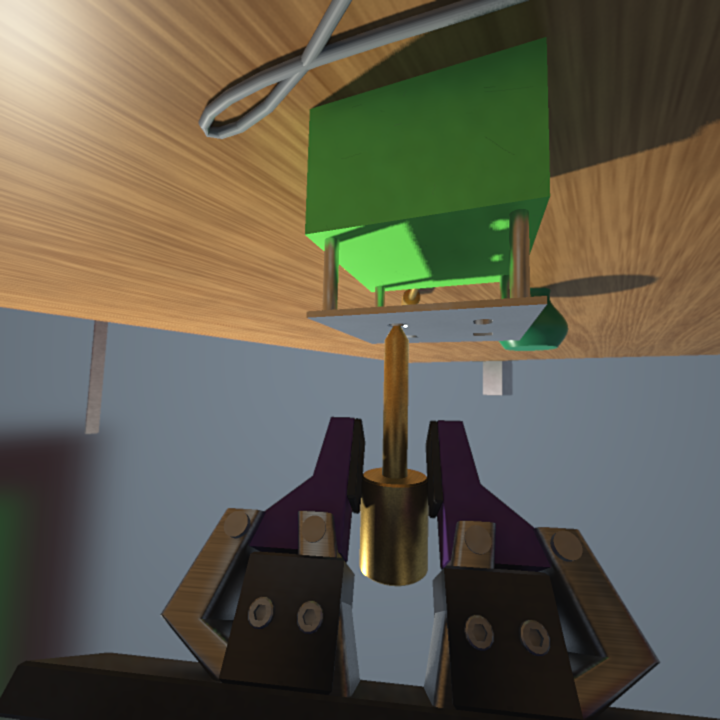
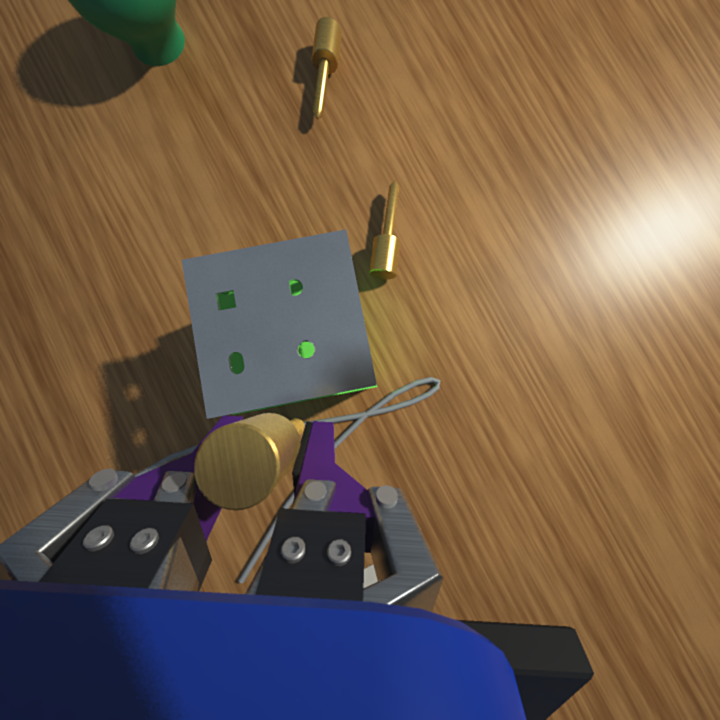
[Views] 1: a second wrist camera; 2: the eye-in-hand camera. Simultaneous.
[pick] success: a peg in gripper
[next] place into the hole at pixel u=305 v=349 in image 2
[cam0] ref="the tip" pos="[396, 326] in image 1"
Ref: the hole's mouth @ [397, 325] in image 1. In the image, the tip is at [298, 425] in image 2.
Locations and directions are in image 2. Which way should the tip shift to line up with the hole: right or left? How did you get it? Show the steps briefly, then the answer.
Tip at [298, 425], hole at [305, 349]
Gap along the axis ≈ 5.7 mm
Pushed straight in, it lands at [301, 423]
Its miss has a component of 3.8 px left
Scale that way ≈ 2.53 px/mm
Offset = 3.8 / 2.53 = 1.5 mm
Final answer: right

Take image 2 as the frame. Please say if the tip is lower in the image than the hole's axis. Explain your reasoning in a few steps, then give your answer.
Tip at [298, 425], hole at [305, 349]
Gap along the axis ≈ 5.7 mm
Pushed straight in, it lands at [301, 423]
Its miss has a component of 74.3 px down in the image
Scale that way ≈ 2.54 px/mm
Offset = 74.3 / 2.54 = 29.3 mm
Final answer: yes
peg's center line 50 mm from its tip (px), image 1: [393, 526]
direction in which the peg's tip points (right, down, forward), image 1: [0.02, -1.00, 0.08]
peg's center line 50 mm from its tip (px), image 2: [252, 456]
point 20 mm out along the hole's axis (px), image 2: [295, 343]
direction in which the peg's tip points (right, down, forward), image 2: [-0.01, 0.07, 1.00]
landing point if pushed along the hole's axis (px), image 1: [397, 304]

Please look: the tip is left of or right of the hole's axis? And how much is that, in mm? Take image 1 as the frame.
left, 0.2 mm

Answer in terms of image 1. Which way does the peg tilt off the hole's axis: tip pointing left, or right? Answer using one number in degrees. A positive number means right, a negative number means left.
0
